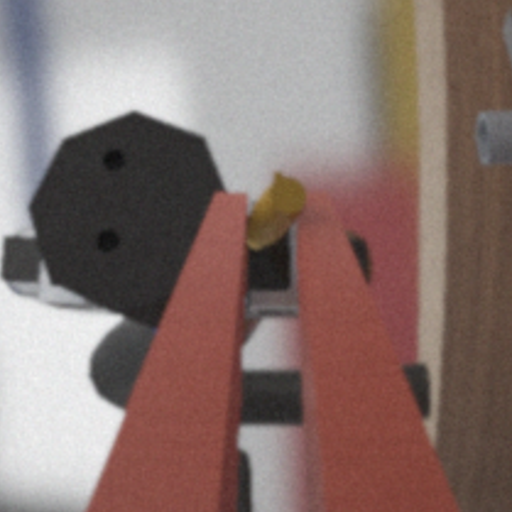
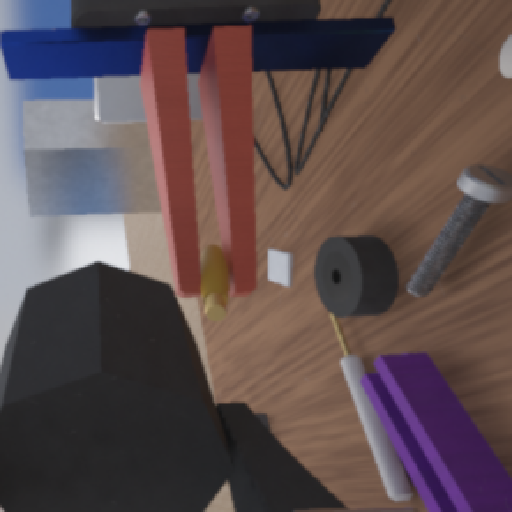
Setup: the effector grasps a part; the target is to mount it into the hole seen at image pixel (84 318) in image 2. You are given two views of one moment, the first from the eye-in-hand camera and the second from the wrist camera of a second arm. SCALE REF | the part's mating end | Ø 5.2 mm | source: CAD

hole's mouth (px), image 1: (108, 240)
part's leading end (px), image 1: (256, 236)
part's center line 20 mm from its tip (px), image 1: (273, 214)
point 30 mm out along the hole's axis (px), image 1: (67, 205)
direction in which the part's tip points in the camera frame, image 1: [-0.19, 0.30, 0.94]
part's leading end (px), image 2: (216, 313)
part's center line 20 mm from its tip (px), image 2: (213, 274)
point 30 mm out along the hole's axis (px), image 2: (85, 261)
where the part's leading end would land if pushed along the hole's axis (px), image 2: (217, 317)
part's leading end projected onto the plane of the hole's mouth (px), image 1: (256, 238)
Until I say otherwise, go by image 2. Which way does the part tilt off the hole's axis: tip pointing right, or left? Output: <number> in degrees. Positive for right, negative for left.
-11
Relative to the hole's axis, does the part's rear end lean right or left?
right
